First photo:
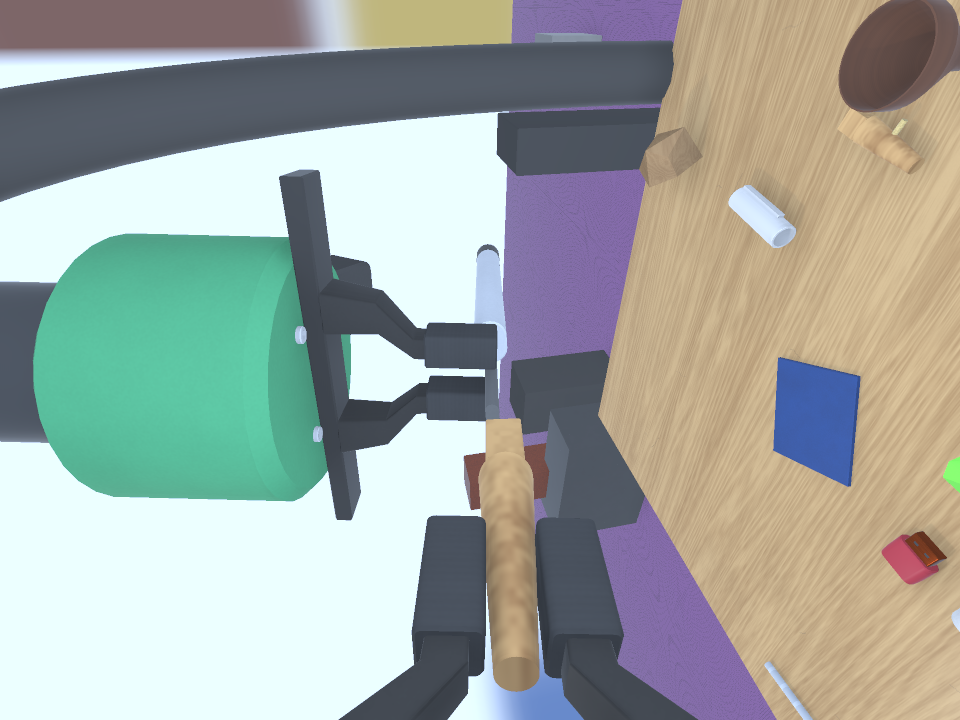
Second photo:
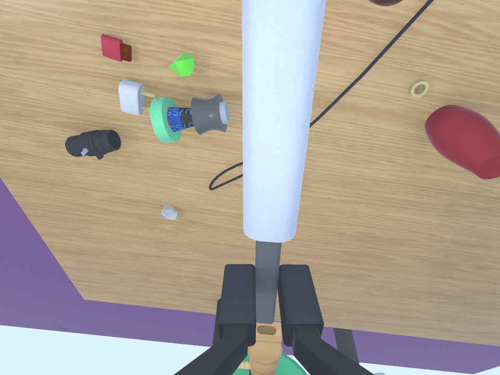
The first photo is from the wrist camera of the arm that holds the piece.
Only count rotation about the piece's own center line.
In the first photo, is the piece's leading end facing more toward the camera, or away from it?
away
